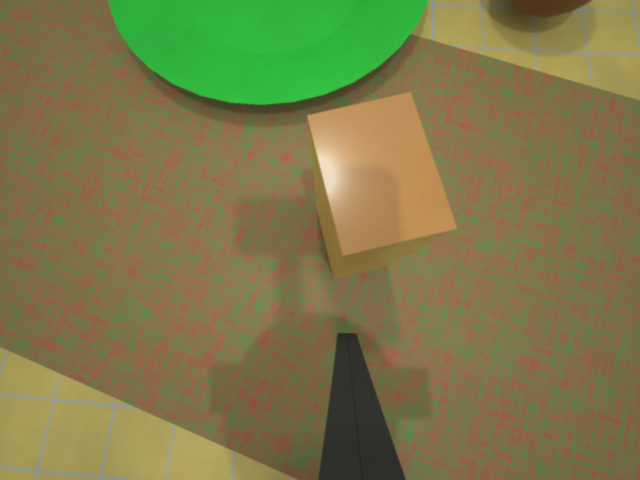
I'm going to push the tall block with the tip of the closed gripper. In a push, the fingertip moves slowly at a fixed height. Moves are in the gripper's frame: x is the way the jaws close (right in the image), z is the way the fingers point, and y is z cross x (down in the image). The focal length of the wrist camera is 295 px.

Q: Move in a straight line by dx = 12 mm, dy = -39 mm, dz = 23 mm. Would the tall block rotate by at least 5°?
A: Yes
